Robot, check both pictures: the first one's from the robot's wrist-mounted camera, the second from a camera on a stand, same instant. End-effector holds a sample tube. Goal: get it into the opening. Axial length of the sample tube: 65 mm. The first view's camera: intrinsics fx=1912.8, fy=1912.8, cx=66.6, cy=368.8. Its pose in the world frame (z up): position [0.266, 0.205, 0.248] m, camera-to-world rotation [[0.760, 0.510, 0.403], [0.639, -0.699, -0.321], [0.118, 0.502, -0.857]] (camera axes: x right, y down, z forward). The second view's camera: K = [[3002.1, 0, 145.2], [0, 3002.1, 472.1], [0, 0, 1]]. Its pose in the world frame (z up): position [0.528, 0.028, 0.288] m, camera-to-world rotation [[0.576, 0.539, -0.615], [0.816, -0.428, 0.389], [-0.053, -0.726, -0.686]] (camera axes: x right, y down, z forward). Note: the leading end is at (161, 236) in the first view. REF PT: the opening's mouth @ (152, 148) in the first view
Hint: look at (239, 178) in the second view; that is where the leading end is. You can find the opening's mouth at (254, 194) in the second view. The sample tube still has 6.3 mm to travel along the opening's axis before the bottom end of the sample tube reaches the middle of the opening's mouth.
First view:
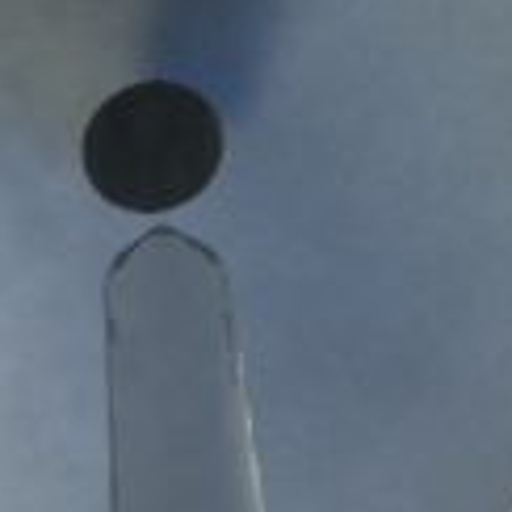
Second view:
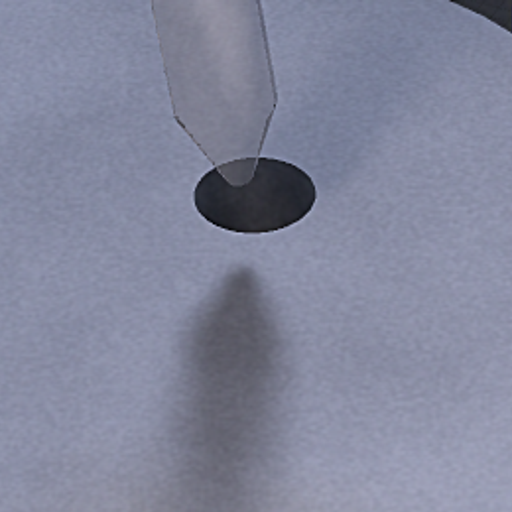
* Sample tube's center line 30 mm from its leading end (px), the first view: (179, 430)
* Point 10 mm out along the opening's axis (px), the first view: (171, 196)
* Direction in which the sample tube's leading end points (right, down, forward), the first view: [0.00, -0.52, 0.85]
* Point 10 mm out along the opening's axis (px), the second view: (252, 116)
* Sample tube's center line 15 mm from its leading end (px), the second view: (216, 56)
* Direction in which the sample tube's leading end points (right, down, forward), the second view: [0.17, 0.72, 0.67]
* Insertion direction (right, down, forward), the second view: [0.05, 0.73, 0.69]
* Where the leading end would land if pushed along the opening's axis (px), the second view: (241, 227)
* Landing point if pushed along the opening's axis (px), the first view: (150, 205)
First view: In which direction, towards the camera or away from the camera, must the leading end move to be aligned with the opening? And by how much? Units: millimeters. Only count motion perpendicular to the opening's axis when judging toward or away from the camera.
Towards, 5.1 mm
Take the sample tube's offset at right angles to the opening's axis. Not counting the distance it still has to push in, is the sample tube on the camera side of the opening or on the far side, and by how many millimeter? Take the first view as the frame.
On the far side, 5.1 mm.
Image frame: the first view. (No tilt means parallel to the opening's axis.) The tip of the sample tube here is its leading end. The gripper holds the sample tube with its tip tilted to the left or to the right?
The tip is tilted to the right.
